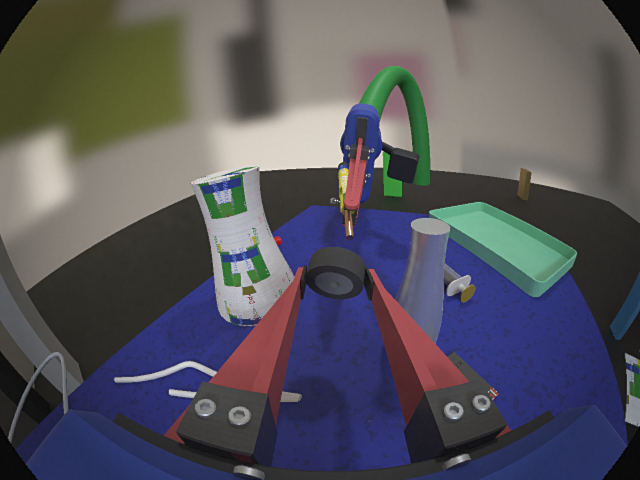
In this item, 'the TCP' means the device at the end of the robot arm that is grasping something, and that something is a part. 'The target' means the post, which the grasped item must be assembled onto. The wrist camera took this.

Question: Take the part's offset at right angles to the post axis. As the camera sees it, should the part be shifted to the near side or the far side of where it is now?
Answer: the far side
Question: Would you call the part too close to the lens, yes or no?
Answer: Yes
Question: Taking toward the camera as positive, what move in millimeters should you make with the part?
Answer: -10.0 mm
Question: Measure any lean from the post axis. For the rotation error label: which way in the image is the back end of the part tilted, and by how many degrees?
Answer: Left, 9.9°
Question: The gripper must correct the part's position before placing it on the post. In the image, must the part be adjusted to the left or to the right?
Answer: To the right
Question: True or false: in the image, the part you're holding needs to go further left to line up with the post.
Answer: False
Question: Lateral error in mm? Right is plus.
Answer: -8.9 mm
